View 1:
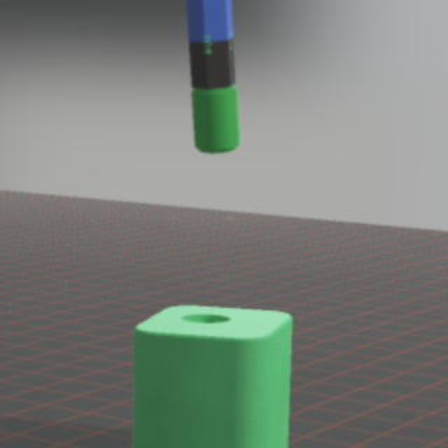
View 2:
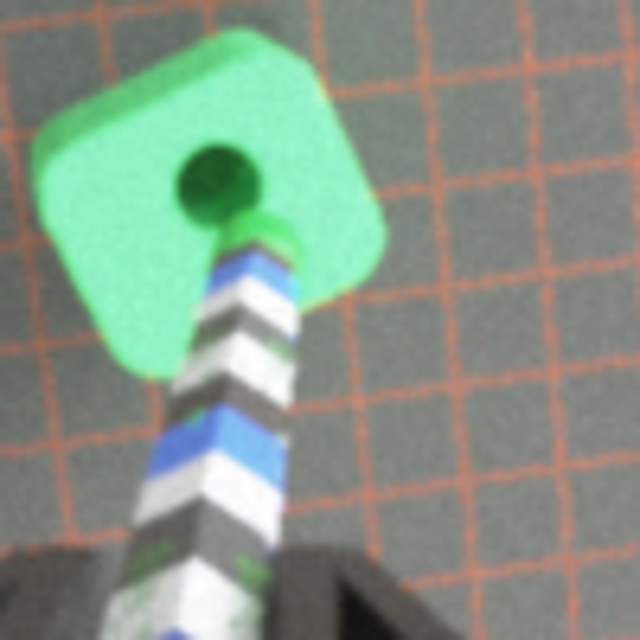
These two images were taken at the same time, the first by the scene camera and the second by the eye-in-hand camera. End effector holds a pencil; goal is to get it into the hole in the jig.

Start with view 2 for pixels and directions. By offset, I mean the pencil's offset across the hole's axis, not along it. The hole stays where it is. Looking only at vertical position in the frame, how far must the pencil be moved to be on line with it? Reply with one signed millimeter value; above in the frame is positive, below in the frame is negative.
+2.0 mm
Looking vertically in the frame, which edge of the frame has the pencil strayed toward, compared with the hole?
The bottom edge
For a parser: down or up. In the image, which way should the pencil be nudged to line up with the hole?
up
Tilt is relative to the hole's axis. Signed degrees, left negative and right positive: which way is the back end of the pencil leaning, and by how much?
-9°
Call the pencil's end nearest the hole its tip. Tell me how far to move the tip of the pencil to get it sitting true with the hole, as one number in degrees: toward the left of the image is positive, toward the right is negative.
9°
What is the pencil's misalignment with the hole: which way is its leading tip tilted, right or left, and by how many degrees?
Right, 9 degrees
